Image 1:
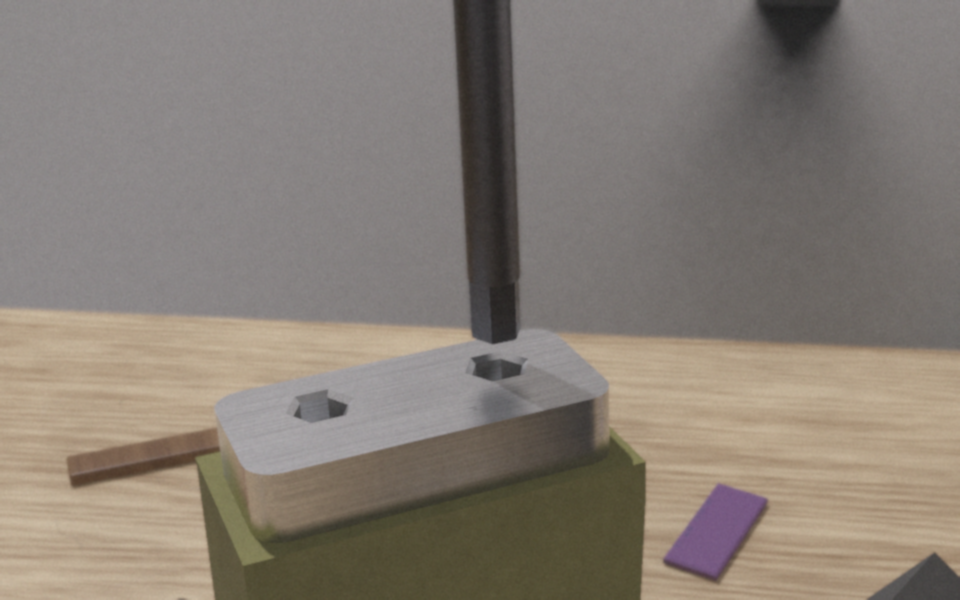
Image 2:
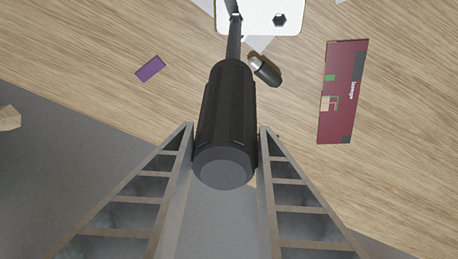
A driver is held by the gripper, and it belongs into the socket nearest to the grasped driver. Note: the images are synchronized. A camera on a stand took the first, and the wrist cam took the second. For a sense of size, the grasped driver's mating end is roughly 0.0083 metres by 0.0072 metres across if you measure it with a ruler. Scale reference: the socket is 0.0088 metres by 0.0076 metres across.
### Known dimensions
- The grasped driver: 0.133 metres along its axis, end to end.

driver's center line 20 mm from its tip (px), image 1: (491, 215)
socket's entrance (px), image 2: (236, 19)
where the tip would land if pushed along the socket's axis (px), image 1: (497, 365)
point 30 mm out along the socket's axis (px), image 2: (234, 38)
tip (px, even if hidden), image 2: (235, 22)
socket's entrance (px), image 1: (496, 365)
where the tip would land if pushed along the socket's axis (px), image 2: (235, 19)
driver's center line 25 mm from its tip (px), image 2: (234, 38)
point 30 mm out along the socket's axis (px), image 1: (488, 187)
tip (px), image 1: (496, 334)
